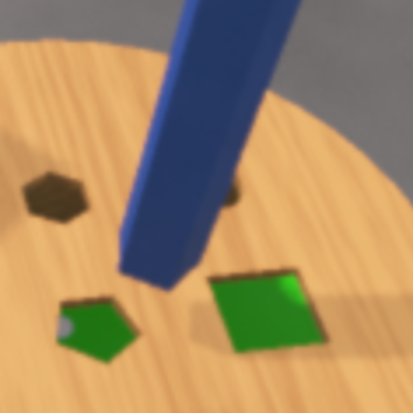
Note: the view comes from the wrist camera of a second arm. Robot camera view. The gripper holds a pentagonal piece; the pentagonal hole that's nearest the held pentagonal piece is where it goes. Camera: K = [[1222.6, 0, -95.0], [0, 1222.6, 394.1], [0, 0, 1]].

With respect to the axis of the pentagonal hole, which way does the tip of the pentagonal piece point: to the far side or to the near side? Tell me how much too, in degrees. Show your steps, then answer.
Tip at (154, 259)
30 mm back along its center line: (211, 87)
If it were straight, that would be at (207, 80)
The difference has a component of 5.7 px to the near side
At about 5.92 px/mm, that's 5.7 / 5.92 = 1.0 mm
Its rear end leans asin(1.0 / 30) = 2° that way, so its tip points to the far side
So: Far side, 2°

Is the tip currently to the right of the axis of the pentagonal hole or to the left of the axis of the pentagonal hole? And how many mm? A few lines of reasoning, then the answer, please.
Tip at (154, 259), pentagonal hole at (95, 327)
Gap along the axis ≈ 14.9 mm
Pushed straight in, it lands at (134, 329)
Its miss has a component of 37.4 px right
Scale that way ≈ 7.15 px/mm
Offset = 37.4 / 7.15 = 5.2 mm
So: Right, 5.2 mm

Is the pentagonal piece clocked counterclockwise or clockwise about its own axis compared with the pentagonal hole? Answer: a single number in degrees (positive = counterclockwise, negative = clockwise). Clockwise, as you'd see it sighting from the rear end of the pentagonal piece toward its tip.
2
